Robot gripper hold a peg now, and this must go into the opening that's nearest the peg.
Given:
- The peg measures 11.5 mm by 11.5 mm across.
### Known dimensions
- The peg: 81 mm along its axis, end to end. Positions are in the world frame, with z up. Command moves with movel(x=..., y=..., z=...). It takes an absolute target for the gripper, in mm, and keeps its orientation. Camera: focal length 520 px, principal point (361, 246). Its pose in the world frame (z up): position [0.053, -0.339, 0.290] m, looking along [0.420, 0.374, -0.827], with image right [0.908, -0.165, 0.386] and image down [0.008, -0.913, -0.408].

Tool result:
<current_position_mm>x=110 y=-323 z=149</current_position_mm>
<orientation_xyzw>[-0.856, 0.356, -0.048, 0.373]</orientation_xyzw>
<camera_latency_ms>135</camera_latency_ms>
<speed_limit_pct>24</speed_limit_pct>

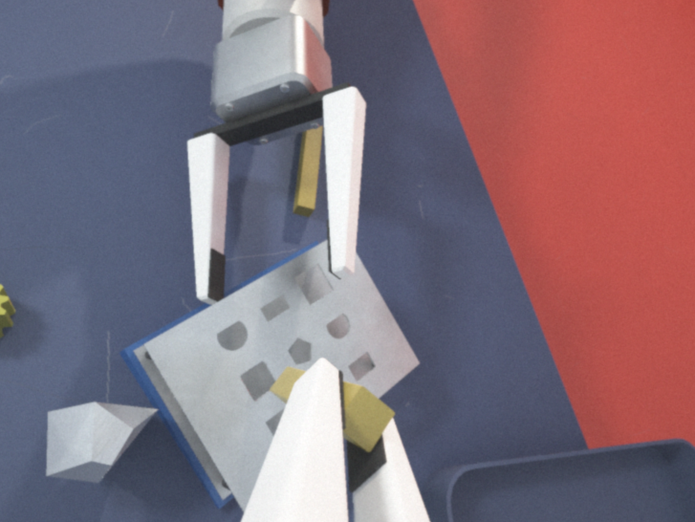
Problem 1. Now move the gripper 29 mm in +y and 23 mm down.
movel(x=110, y=-294, z=126)

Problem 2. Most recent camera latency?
135 ms
